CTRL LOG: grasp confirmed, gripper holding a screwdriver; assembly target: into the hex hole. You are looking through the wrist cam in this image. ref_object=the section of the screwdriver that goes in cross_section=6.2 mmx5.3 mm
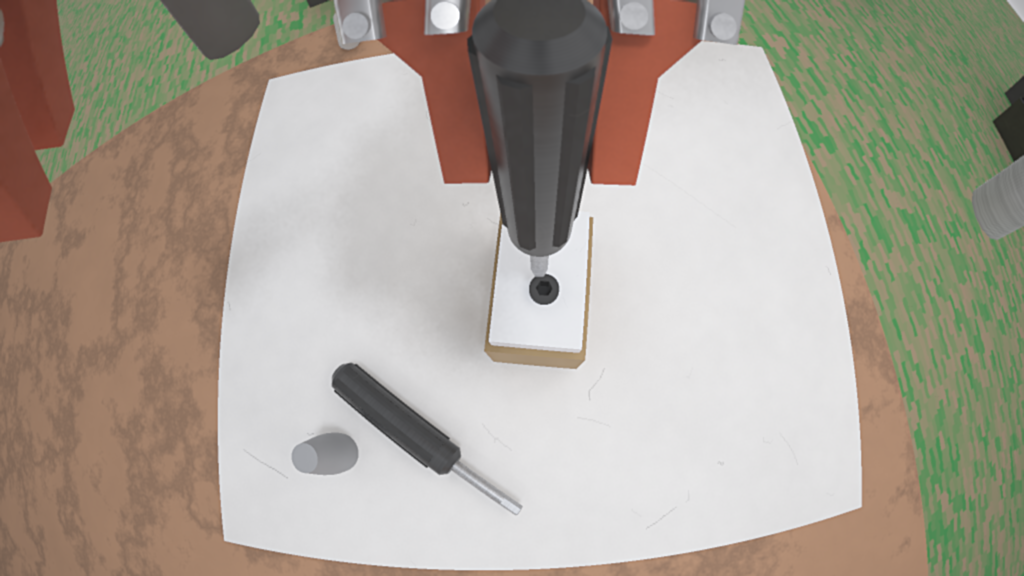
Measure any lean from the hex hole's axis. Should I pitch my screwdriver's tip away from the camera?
No.

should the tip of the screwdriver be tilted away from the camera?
no

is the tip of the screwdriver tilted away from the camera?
yes

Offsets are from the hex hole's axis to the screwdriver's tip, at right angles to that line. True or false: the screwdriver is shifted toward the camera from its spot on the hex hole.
False

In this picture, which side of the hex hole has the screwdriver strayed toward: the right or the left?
It has strayed toward the left.
